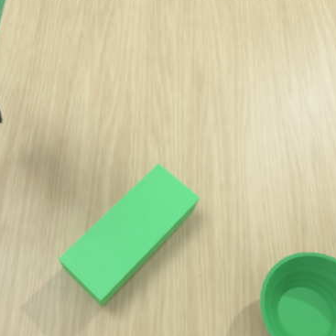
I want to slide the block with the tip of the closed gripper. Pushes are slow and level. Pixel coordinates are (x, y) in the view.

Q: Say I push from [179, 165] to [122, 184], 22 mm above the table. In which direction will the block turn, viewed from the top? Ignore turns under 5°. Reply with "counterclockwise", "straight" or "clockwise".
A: counterclockwise
